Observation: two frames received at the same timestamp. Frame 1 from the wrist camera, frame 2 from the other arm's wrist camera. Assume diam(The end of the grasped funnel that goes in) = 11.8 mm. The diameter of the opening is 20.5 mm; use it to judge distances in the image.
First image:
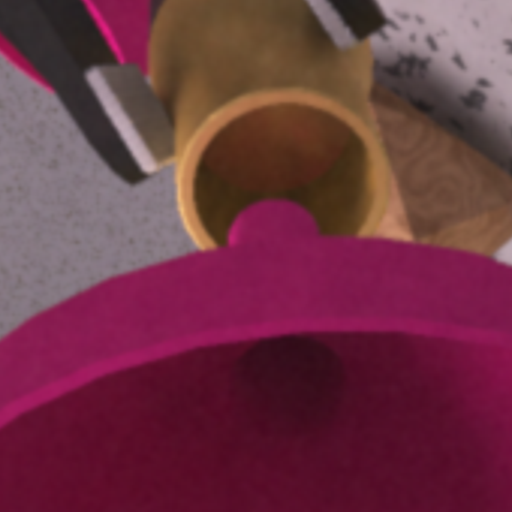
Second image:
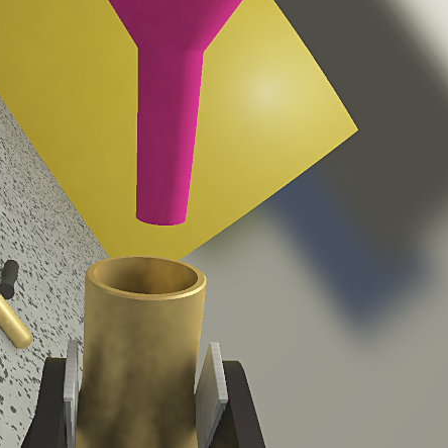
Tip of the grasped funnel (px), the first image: (274, 241)
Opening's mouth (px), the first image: (284, 188)
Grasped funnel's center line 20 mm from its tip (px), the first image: (282, 328)
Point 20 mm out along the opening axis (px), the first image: (300, 270)
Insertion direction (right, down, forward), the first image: [-0.03, -0.25, 0.97]
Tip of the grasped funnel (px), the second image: (160, 217)
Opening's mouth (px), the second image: (146, 273)
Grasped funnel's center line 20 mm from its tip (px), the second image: (167, 111)
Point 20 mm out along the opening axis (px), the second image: (152, 172)
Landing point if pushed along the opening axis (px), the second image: (156, 274)
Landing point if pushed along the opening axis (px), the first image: (267, 196)

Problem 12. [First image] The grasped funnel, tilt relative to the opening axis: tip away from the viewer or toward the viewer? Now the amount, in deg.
2.6 degrees away

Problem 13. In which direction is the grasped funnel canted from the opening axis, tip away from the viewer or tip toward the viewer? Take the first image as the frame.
Away

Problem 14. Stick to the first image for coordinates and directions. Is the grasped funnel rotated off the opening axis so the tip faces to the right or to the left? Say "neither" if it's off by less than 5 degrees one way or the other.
neither

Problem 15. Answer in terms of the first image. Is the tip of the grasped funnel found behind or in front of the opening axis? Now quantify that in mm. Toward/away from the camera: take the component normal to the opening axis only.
0.5 mm behind

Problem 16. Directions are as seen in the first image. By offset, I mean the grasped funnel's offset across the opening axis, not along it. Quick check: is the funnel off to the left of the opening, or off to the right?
It's off to the left.

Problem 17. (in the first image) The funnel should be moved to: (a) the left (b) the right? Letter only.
b

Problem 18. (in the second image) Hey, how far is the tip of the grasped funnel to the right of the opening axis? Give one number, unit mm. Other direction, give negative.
+2.1

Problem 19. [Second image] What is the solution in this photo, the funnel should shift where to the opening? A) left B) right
A
